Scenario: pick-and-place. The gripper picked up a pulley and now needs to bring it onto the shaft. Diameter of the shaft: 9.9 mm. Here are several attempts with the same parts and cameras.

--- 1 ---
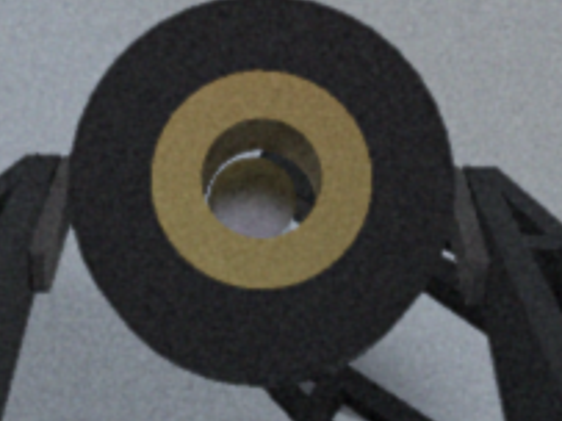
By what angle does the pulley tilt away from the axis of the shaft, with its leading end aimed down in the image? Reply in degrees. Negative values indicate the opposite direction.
-3

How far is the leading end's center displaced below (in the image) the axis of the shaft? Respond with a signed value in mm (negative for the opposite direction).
1
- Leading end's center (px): (260, 205)
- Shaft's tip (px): (252, 199)
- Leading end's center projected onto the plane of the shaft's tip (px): (259, 210)
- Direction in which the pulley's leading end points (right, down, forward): [-0.01, 0.33, 0.95]

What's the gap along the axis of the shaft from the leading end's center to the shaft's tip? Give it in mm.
Hard to tell when looking along the axis: about 0 to 7 mm. A side view would help.

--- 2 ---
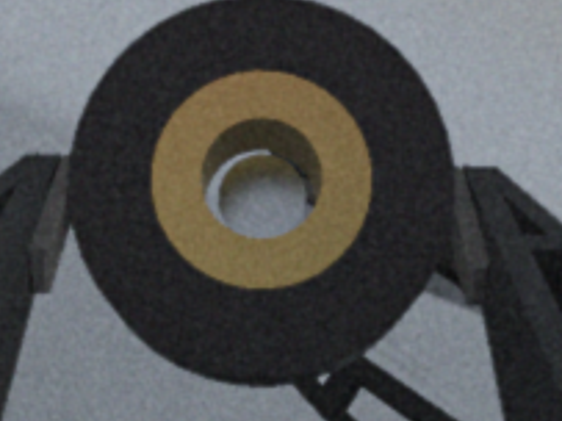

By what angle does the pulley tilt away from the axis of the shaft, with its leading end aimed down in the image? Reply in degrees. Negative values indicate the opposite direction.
1

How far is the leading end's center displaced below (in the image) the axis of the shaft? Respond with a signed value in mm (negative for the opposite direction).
2
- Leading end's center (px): (260, 205)
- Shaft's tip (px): (261, 197)
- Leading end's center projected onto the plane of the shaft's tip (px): (261, 211)
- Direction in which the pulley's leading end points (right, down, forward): [-0.01, 0.33, 0.95]

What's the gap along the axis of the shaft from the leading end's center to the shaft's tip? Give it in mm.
Hard to tell when looking along the axis: about 0 to 9 mm. A side view would help.

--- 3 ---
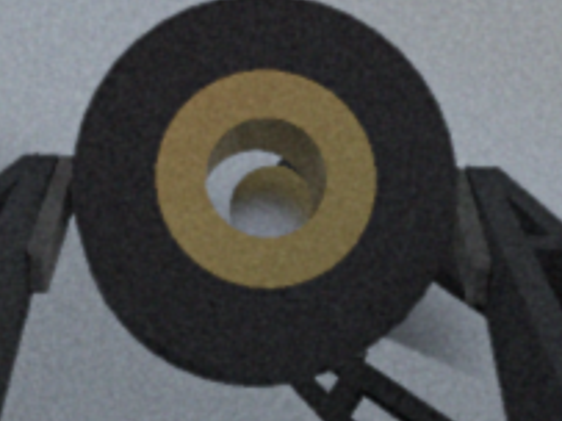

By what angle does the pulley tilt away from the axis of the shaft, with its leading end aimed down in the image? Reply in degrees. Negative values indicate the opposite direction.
0

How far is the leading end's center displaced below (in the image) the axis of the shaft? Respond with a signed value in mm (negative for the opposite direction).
2
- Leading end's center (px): (256, 205)
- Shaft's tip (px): (272, 206)
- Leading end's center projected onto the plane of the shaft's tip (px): (255, 219)
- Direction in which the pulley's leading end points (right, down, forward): [-0.08, 0.33, 0.94]

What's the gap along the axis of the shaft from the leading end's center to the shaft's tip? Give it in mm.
Hard to tell when looking along the axis: about 0 to 14 mm. A side view would help.

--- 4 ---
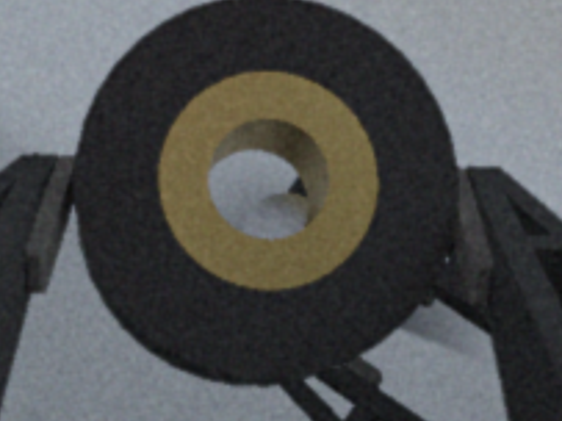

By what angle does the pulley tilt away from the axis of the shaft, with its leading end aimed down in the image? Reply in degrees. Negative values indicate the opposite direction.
0

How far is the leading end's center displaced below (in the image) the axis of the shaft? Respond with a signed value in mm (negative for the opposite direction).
-2
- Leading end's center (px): (253, 205)
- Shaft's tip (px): (286, 235)
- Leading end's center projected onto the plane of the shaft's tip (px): (253, 217)
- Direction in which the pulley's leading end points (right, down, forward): [-0.11, 0.32, 0.94]

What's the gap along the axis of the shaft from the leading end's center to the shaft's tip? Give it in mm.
Hard to tell when looking along the axis: about 0 to 13 mm. A side view would help.

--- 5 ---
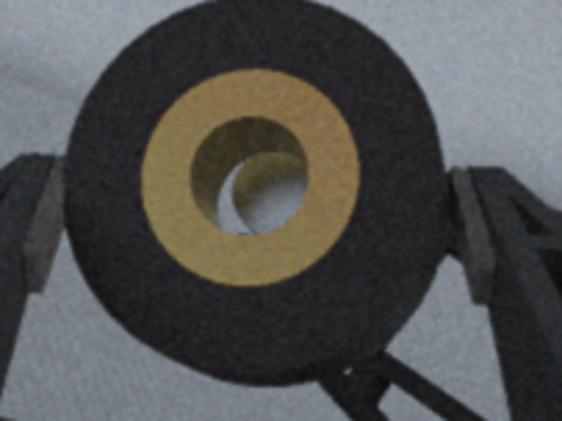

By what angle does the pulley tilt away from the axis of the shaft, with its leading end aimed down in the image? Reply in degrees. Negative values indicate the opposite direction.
1

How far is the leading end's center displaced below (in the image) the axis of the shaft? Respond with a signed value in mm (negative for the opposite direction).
2
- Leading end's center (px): (272, 206)
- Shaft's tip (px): (274, 191)
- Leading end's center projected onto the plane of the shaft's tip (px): (277, 213)
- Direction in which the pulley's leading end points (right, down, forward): [0.16, 0.34, 0.93]

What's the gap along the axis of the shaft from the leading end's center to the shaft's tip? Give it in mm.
Hard to tell when looking along the axis: about 0 to 10 mm. A side view would help.

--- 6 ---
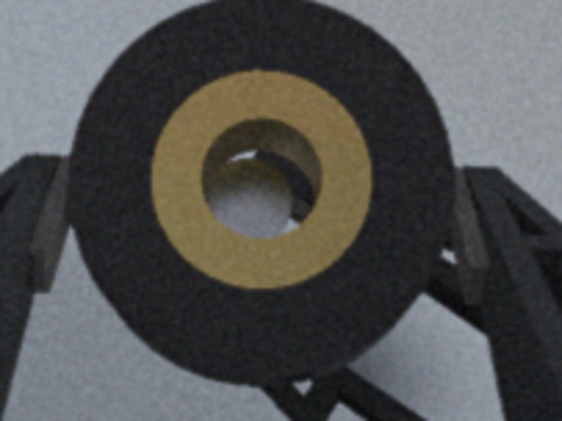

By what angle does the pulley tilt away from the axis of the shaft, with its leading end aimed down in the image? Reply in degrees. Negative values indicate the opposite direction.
-2

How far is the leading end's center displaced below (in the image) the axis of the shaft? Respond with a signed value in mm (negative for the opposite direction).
1
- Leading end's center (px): (260, 205)
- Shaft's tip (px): (247, 200)
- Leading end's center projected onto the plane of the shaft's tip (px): (260, 209)
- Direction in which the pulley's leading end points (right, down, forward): [-0.01, 0.33, 0.95]

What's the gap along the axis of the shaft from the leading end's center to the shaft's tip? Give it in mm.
Hard to tell when looking along the axis: about 0 to 7 mm. A side view would help.

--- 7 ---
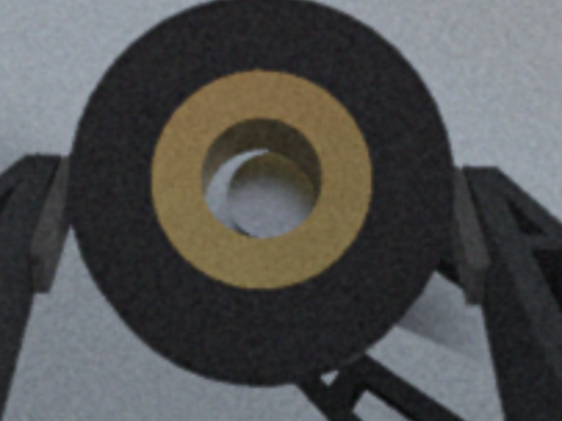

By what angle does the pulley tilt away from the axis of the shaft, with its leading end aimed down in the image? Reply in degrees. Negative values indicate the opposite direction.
0

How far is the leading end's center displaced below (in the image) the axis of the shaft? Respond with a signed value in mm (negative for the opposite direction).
2
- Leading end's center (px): (260, 205)
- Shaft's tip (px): (271, 195)
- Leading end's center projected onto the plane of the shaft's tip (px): (260, 209)
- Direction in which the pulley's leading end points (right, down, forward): [-0.01, 0.33, 0.95]

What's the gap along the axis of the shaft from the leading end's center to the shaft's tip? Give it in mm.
Hard to tell when looking along the axis: about 0 to 8 mm. A side view would help.

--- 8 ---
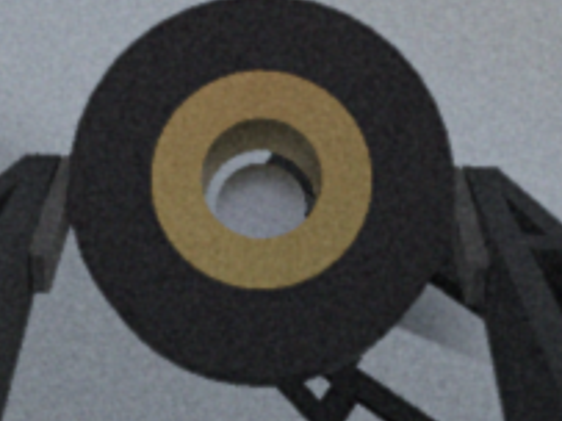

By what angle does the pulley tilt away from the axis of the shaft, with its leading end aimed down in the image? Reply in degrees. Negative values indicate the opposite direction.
0

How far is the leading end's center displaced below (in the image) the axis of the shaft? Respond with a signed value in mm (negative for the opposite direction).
0
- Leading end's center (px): (260, 205)
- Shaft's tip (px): (260, 206)
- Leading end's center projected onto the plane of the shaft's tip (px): (260, 206)
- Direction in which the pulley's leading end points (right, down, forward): [-0.01, 0.33, 0.95]

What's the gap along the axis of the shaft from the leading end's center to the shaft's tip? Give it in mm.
Hard to tell when looking along the axis: about 0 to 6 mm. A side view would help.
